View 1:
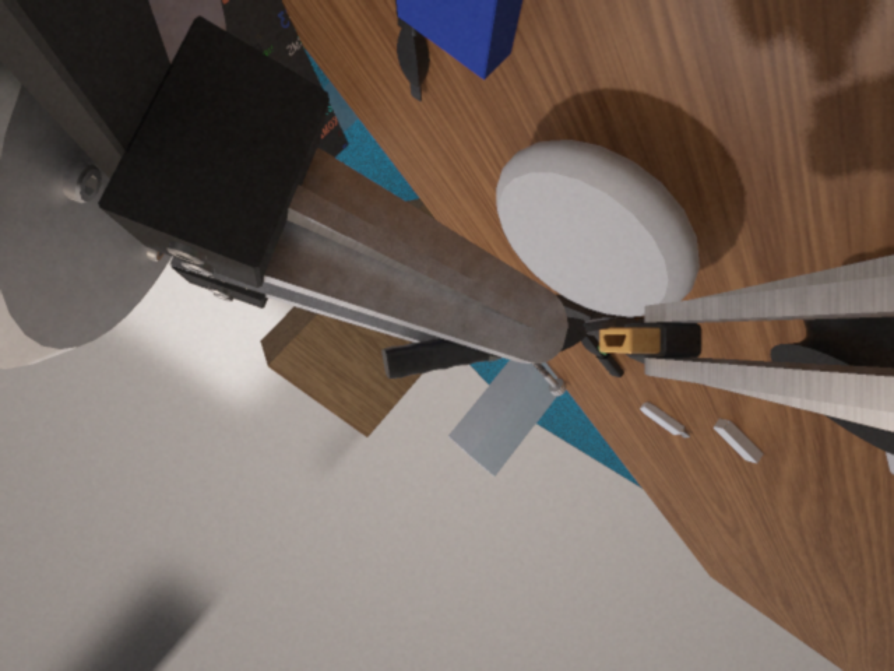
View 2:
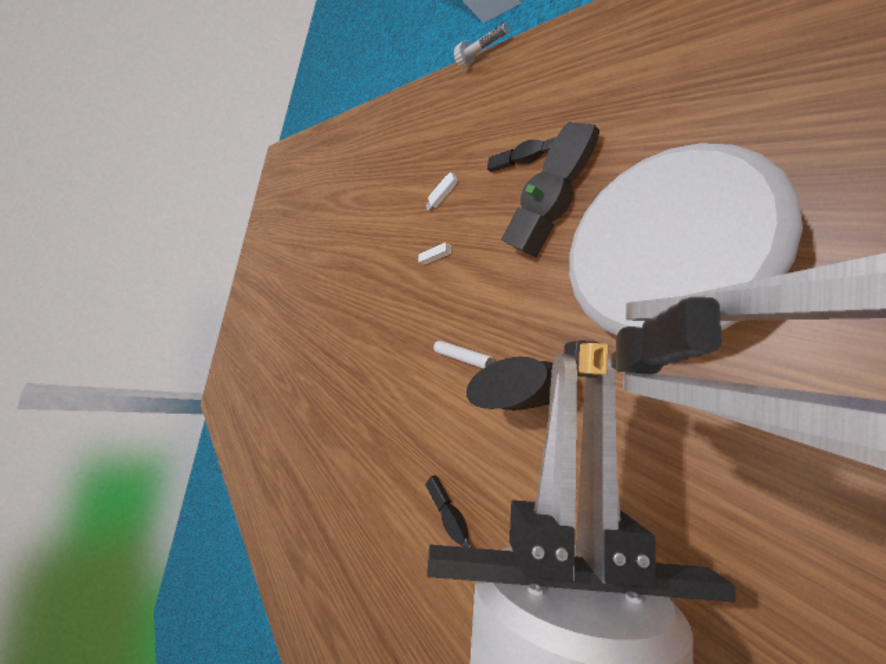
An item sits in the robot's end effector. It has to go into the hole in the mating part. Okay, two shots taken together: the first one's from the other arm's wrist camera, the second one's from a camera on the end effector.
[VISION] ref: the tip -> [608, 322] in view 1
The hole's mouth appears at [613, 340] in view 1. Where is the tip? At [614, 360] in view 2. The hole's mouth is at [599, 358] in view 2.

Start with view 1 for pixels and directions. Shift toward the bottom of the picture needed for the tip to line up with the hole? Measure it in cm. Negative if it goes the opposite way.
0.5
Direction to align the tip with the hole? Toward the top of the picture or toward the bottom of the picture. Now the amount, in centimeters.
0.5 cm down
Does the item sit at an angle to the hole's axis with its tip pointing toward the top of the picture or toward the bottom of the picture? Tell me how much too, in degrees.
9° up
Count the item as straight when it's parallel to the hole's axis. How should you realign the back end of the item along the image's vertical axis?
Tilt it up
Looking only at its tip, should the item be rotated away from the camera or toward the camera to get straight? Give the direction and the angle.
Away from the camera, 6°
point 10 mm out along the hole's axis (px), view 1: [583, 340]
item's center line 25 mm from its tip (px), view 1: [523, 338]
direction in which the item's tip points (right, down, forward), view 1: [0.96, -0.16, 0.25]
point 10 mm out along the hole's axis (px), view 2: [611, 358]
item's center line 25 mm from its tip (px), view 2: [640, 349]
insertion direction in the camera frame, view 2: [0.00, 0.08, 1.00]
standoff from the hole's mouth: 0.2 cm
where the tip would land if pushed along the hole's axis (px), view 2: [612, 360]
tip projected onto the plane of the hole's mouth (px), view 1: [614, 322]
